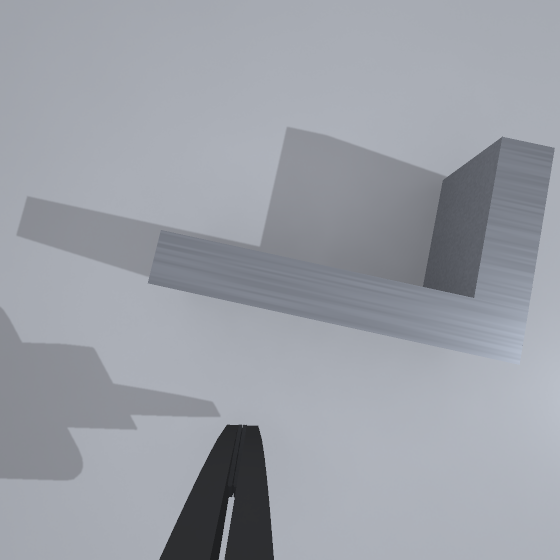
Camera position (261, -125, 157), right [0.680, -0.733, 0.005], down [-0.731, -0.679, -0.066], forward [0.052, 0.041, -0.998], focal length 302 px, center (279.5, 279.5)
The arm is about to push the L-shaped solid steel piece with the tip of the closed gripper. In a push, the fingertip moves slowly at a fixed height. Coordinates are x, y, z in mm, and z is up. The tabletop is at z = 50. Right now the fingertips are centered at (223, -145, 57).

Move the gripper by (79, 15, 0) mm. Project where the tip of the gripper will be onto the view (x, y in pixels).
(371, 222)

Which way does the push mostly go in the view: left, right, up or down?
up

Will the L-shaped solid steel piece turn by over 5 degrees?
Yes
